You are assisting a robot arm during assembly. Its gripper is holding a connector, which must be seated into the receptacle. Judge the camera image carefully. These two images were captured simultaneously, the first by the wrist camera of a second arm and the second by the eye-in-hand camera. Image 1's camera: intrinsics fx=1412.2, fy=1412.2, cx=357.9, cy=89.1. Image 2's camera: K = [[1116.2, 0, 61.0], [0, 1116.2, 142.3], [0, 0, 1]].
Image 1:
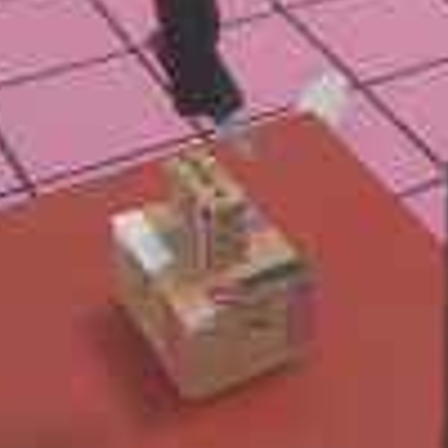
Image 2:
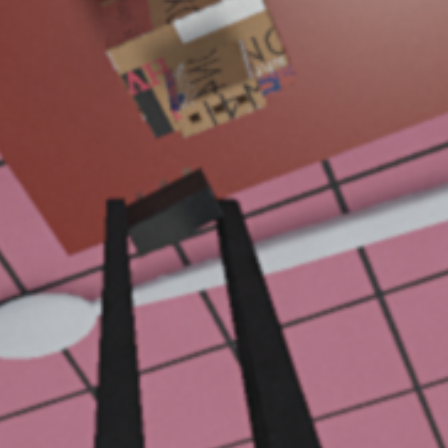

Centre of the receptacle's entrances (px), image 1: (206, 177)
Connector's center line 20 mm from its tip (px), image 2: (173, 217)
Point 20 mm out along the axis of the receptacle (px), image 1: (201, 86)
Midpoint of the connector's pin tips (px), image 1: (236, 144)
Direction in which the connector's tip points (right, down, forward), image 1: [0.36, 0.74, 0.57]

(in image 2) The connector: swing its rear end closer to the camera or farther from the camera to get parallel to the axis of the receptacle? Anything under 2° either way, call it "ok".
Farther

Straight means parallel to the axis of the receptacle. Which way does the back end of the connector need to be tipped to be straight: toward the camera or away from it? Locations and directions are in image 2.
The back end needs to be tipped away from the camera.
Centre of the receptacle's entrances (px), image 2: (218, 109)
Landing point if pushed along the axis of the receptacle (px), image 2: (155, 134)
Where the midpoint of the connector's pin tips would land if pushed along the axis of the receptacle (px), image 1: (240, 218)
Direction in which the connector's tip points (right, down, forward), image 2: [0.01, -0.26, 0.96]
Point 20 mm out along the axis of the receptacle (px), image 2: (233, 171)
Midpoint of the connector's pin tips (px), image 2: (163, 183)
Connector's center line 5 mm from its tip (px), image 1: (224, 123)
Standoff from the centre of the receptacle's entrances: 15.9 mm

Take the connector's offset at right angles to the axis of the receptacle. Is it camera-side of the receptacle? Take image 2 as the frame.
No.

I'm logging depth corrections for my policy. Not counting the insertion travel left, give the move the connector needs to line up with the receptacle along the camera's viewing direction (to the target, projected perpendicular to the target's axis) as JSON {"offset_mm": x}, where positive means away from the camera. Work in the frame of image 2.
{"offset_mm": -3.0}

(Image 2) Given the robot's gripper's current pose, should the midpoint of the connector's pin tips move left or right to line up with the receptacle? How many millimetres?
Right, 13.3 mm

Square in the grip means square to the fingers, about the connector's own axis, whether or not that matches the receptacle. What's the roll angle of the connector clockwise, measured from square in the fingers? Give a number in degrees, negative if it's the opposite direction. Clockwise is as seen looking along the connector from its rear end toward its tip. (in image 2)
-29

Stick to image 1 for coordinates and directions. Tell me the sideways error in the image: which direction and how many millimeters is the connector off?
Right, 5.5 mm

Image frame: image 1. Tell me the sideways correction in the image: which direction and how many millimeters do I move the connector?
Left, 5.5 mm
